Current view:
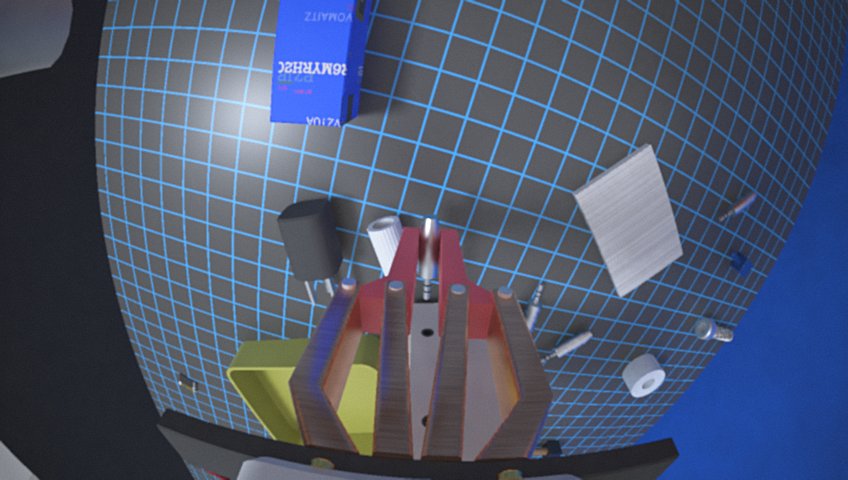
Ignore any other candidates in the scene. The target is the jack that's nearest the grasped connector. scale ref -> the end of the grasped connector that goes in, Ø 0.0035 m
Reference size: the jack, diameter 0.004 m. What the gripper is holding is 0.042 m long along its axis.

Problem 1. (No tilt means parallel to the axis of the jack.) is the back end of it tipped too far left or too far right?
right
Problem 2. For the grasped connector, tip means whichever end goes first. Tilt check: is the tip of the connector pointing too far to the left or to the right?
left
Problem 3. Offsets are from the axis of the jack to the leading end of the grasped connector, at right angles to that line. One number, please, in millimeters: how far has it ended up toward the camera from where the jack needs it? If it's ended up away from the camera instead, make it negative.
+4 mm
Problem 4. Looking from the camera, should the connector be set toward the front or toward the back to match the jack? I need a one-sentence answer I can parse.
It should be set toward the back.
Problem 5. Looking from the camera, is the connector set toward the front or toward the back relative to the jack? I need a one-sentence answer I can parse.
It is set toward the front.
